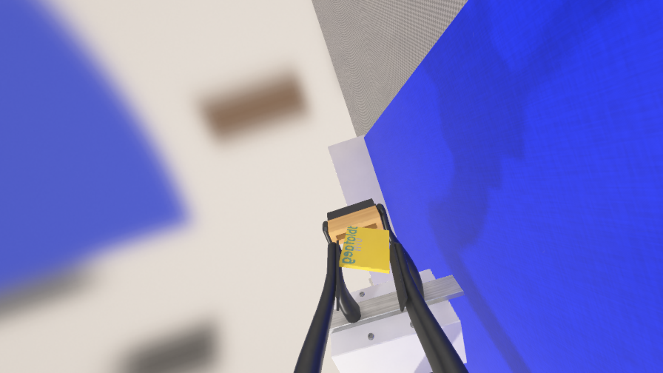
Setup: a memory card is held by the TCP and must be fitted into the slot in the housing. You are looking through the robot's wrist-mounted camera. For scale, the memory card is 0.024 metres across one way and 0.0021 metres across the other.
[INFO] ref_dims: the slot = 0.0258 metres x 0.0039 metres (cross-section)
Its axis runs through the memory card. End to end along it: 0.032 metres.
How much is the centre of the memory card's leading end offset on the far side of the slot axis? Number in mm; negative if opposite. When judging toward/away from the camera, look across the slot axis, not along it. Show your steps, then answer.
Leading end at (368, 229), slot at (356, 232)
Gap along the axis ≈ 4.6 mm
Pushed straight in, it lands at (366, 225)
Its miss has a component of 4.0 px to the near side
Scale that way ≈ 1.35 px/mm
Offset = 4.0 / 1.35 = 3.0 mm
So: -3.0

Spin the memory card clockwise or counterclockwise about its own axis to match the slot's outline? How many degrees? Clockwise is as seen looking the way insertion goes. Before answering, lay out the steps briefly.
Across its leading end, its midline runs from (347, 227) to (388, 231)
Matched to the slot, that would run from (348, 232) to (388, 226)
So it's rolled about 19° clockwise
So: counterclockwise, 19 deg

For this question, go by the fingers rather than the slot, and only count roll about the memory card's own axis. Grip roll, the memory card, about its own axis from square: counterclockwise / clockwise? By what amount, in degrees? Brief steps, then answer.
Across its leading end, its midline runs from (347, 227) to (388, 231)
Square in the fingers, that would run from (347, 227) to (388, 231)
So it's rolled about 0°
So: 0 deg

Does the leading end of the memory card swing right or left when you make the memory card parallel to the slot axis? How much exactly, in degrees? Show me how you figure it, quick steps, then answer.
Leading end at (368, 229)
30 mm back along its center line: (364, 265)
If it were straight, that would be at (380, 265)
The difference has a component of 15.7 px left
At about 2.09 px/mm, that's 15.7 / 2.09 = 7.5 mm
Its rear end leans asin(7.5 / 30) = 14° that way, so its leading end points right
So: left, 14 deg
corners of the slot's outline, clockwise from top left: (335, 235), (376, 223), (377, 228), (337, 240)
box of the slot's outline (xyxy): [335, 223, 377, 240]
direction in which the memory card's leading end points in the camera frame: [0.19, -0.42, 0.89]
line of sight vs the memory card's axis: 35 deg
